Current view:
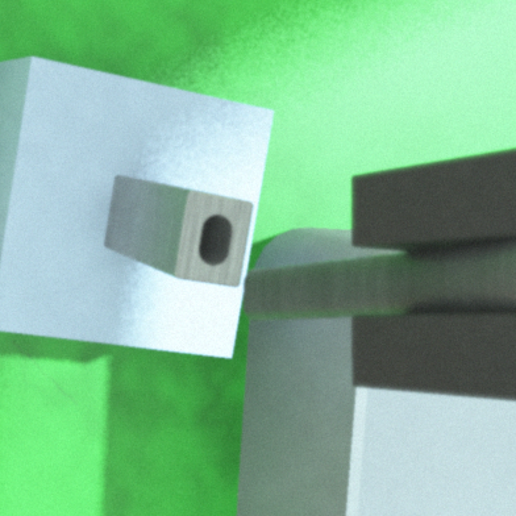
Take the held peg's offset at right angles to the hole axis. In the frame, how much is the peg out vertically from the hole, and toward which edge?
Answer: 6 mm, toward the bottom edge
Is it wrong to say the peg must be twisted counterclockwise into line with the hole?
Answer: Yes
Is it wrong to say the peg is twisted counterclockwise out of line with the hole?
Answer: No
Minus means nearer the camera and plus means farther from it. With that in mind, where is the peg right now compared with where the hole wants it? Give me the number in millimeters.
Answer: -1 mm
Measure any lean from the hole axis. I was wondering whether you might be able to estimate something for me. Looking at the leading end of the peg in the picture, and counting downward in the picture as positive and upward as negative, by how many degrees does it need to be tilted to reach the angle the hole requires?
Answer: -11°
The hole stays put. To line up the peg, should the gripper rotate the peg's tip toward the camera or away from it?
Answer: Rotate the tip 2° away from the camera.
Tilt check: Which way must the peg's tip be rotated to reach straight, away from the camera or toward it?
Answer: The tip must be rotated 2° away from the camera.
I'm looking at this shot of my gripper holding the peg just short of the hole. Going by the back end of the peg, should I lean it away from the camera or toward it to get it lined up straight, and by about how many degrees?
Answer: Toward the camera, 2°
